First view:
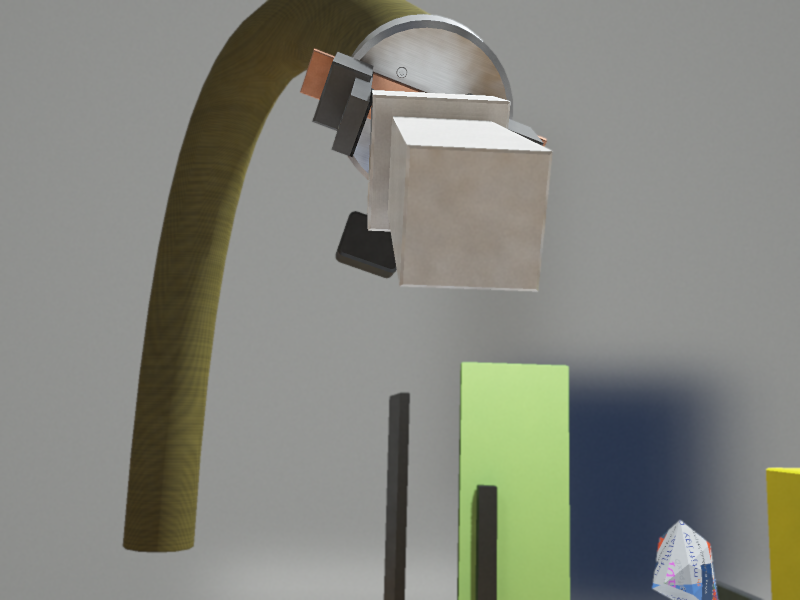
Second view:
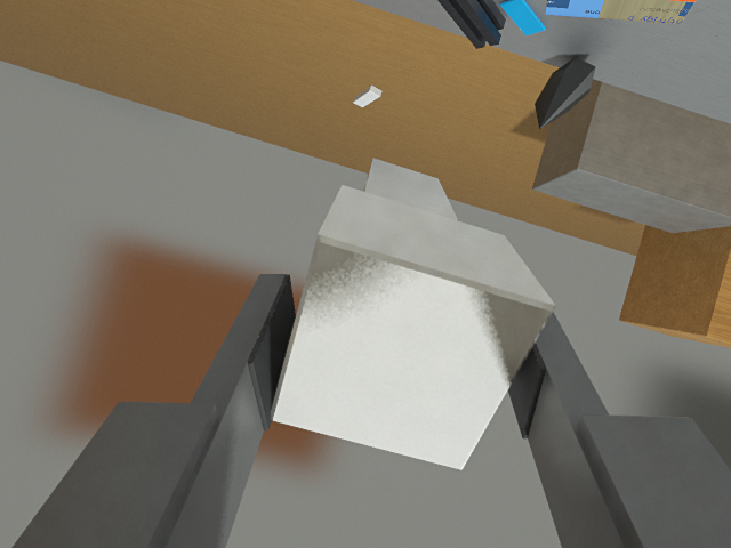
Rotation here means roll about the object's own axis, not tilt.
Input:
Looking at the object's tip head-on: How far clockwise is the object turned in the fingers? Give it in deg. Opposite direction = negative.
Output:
-18
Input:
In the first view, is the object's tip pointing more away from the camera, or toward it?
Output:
Toward
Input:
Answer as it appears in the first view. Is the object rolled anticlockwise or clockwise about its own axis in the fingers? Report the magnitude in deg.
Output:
Anticlockwise, 18°
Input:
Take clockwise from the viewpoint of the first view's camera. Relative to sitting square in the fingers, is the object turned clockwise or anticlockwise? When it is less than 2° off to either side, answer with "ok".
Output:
Anticlockwise
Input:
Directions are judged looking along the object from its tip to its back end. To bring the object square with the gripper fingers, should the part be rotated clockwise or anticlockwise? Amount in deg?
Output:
Clockwise, 18°
